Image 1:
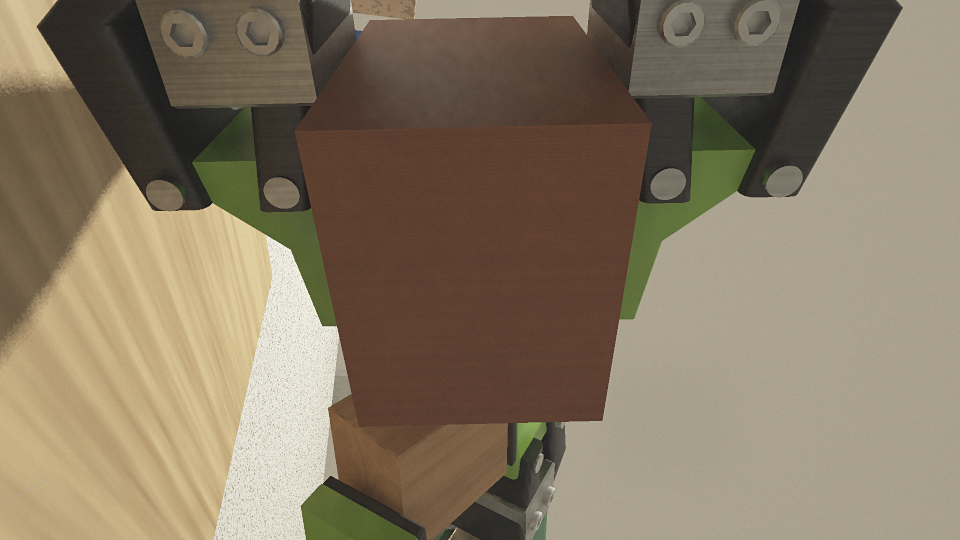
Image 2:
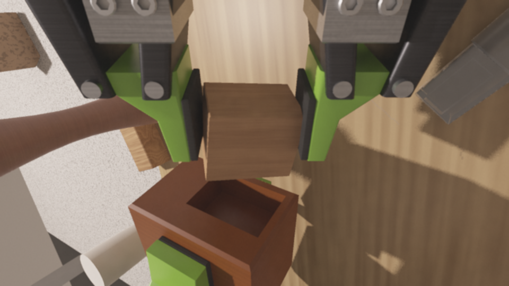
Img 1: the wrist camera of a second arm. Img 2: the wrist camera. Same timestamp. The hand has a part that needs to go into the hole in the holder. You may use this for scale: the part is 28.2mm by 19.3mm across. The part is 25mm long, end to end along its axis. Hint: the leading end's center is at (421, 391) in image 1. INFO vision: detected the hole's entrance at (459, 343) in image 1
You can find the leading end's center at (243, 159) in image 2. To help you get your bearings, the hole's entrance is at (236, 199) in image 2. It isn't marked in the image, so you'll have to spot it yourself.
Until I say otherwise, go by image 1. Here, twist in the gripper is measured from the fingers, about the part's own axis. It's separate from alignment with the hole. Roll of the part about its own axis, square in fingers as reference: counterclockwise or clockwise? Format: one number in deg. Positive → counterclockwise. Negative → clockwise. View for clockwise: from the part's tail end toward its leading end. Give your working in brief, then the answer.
Across its leading end, its midline runs from (360, 430) to (472, 358)
Square in the fingers, that would run from (372, 437) to (461, 354)
So it's rolled about 11° counterclockwise
=> 11
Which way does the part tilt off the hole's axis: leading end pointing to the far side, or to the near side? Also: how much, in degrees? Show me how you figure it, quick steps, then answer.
Leading end at (421, 391)
20 mm back along its center line: (426, 471)
If it were straight, that would be at (428, 458)
The difference has a component of 13.4 px to the near side
At about 4.17 px/mm, that's 13.4 / 4.17 = 3.2 mm
Its tail end leans asin(3.2 / 20) = 9° that way, so its leading end points to the far side
=> 9° to the far side
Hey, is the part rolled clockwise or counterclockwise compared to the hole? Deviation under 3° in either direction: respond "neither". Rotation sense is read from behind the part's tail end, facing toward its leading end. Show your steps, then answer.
Across its leading end, its midline runs from (360, 430) to (472, 358)
Matched to the hole, that would run from (414, 445) to (426, 349)
So it's rolled about 42° counterclockwise
=> counterclockwise
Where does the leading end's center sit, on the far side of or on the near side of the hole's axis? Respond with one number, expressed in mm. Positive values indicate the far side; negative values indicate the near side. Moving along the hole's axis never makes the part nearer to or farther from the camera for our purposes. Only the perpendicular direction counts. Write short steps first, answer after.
Image 1: leading end at (421, 391), hole at (459, 343)
Image 2: leading end at (243, 159), hole at (236, 199)
Let g be the gap along the axis, d the offset away from image 1's camera, and s the offset to the right in image 1
s ≈ -7.4 mm
In image 1 it looks 8.6 mm out along the axis: 0.74 g - 0.68 d - 0.04 s = 8.6
In image 2 it looks 13.8 mm out along the axis: 0.69 g + 0.48 d - 0.54 s = 13.8
Solving: g = 12.9 mm, d = 1.9 mm
=> 1.9
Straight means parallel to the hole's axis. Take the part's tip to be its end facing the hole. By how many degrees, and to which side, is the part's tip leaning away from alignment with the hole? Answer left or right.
2 degrees, right
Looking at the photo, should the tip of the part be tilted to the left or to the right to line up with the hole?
To the left.
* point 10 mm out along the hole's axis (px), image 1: (461, 383)
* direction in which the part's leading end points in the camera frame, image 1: [0.00, -0.90, -0.44]
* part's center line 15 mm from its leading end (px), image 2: (249, 125)
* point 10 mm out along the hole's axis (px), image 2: (234, 179)
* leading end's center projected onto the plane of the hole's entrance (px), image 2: (244, 185)
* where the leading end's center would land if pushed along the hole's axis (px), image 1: (415, 340)
